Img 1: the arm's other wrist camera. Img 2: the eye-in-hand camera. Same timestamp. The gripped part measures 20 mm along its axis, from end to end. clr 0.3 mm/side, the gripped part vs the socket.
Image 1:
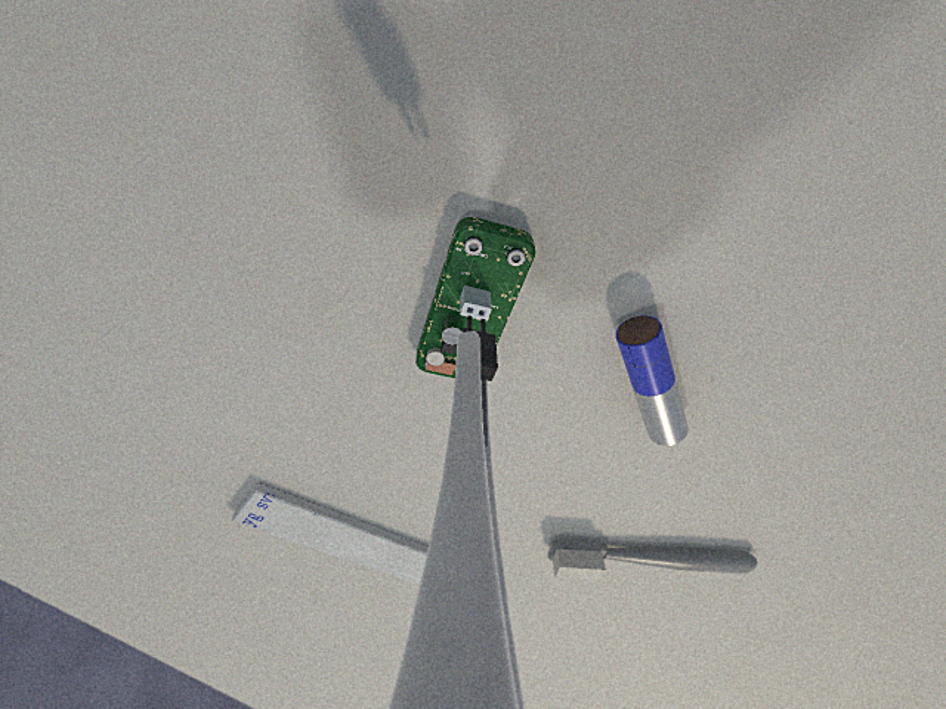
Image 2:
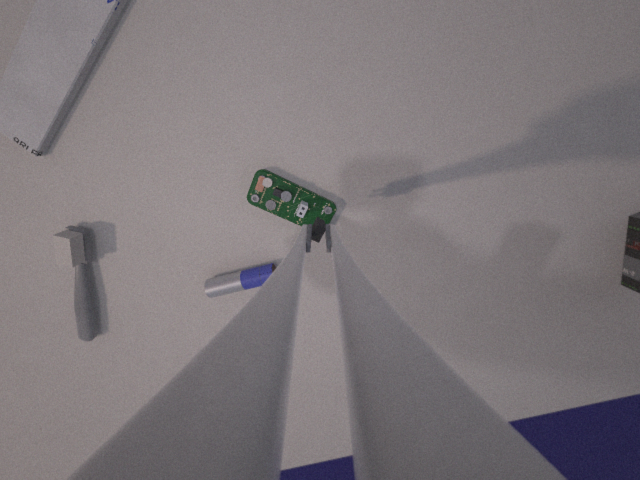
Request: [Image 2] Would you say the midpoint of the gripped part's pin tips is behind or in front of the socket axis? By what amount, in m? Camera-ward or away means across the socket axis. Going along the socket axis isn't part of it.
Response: Behind, 0.001 m
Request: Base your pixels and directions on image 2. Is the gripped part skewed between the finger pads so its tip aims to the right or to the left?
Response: Left
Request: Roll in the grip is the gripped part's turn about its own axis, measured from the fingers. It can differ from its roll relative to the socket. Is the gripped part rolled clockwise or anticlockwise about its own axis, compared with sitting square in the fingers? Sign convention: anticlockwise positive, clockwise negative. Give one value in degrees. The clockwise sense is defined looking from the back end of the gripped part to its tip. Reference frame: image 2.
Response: -26
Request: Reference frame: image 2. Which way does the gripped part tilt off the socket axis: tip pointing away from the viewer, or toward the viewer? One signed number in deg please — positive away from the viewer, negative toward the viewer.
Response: 0
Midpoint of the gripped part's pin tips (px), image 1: [476, 318]
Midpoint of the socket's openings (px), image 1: [476, 311]
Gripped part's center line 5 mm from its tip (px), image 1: [476, 330]
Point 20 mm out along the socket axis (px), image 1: [477, 356]
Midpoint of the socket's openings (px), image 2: [302, 211]
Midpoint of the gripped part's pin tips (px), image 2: [316, 220]
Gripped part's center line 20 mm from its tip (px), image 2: [318, 234]
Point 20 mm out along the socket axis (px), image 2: [301, 222]
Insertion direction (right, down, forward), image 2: [-0.05, -0.40, 0.91]
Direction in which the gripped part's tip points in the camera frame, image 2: [-0.05, -0.40, 0.91]
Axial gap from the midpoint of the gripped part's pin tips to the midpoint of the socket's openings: 0.015 m
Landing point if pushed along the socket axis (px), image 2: [315, 212]
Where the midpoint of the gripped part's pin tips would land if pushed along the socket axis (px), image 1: [474, 286]
